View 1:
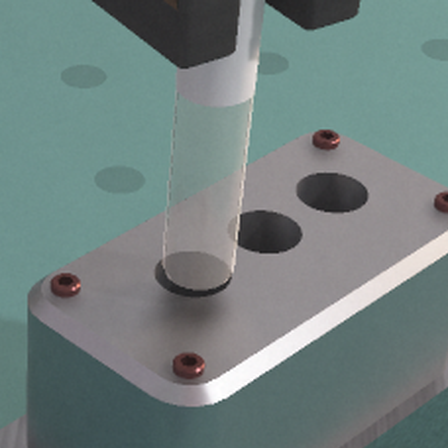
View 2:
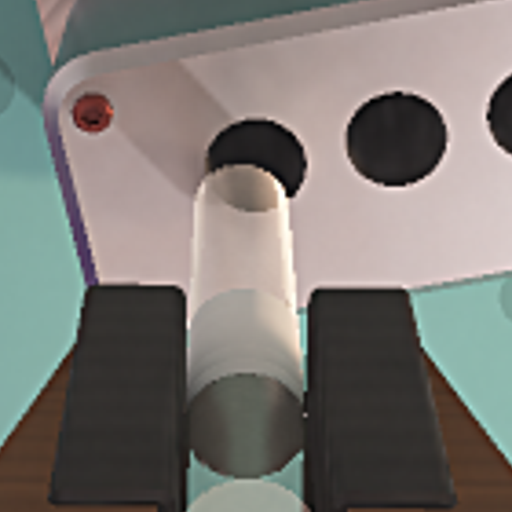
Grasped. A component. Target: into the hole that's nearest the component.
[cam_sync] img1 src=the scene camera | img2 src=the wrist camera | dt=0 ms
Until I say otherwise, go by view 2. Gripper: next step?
Shift the component 2 mm right and 3 mm closer to the camera. Then push it straight in.
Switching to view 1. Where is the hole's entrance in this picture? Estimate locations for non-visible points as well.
(192, 273)
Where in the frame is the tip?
(197, 270)
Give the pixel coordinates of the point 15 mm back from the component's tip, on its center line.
(206, 171)
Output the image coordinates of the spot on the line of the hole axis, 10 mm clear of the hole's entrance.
(198, 210)
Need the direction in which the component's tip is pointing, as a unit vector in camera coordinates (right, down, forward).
[-0.01, 0.73, 0.69]
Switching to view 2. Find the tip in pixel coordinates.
(240, 203)
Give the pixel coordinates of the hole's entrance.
(255, 166)
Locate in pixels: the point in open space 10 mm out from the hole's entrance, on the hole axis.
(257, 208)
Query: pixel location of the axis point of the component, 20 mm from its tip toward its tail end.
(242, 299)
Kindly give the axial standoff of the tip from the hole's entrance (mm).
3
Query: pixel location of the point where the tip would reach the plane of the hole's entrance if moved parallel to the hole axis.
(240, 191)
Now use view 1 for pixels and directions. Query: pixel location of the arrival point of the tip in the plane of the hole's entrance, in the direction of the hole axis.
(195, 288)
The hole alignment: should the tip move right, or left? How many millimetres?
1 mm left
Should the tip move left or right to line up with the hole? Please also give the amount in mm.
1 mm left
